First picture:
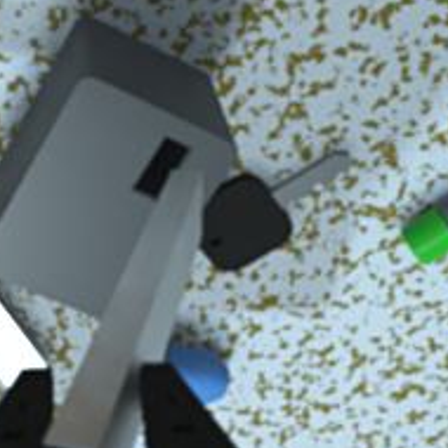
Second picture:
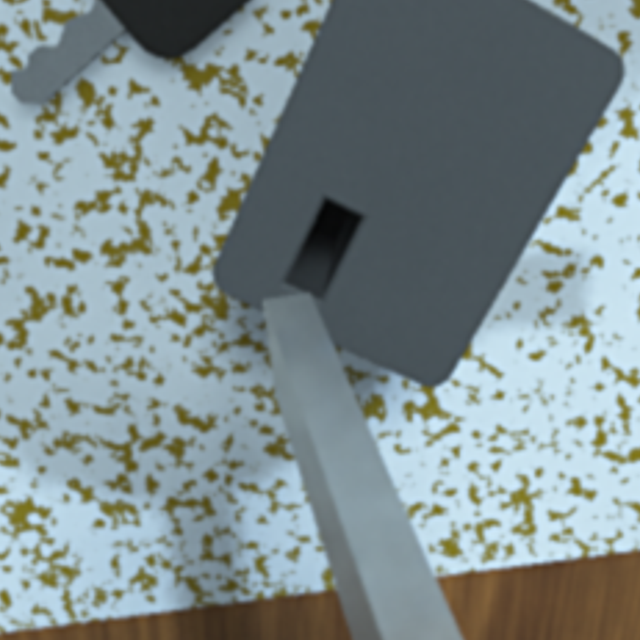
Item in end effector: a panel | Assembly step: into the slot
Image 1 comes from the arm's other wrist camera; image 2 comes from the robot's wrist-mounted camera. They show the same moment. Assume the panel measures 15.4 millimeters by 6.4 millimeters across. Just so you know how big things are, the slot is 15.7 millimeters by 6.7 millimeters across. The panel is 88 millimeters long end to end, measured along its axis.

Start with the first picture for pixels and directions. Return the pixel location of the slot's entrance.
(161, 169)

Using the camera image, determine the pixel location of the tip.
(186, 204)

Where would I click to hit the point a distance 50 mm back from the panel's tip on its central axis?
(138, 329)

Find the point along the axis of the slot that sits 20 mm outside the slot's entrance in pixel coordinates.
(170, 214)

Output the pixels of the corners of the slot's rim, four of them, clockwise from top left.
(166, 137), (190, 149), (157, 199), (133, 189)

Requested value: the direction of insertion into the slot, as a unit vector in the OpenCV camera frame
[-0.03, -0.46, 0.89]

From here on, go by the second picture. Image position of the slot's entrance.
(323, 251)

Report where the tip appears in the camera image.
(291, 344)

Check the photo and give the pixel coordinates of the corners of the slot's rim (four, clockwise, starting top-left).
(324, 198), (363, 218), (321, 301), (283, 284)

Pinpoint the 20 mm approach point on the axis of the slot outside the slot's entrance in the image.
(311, 293)

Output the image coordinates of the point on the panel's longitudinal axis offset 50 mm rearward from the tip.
(381, 586)

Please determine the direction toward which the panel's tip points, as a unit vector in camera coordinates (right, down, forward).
[-0.27, -0.53, 0.80]

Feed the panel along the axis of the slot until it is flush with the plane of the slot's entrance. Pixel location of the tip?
(308, 285)

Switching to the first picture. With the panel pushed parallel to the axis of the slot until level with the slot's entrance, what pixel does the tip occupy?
(174, 148)

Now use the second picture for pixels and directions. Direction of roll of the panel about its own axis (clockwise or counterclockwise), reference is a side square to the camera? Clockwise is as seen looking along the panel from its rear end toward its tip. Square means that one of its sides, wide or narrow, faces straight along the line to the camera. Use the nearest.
Clockwise

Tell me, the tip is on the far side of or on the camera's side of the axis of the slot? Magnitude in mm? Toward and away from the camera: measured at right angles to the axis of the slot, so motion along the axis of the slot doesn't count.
Far side, 6.3 mm

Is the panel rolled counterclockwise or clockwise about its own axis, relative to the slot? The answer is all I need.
Counterclockwise

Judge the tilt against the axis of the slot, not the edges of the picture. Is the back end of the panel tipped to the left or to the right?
right

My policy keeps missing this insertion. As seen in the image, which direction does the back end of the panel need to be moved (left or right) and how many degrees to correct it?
Left, 18 degrees

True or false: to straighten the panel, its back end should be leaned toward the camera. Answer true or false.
true
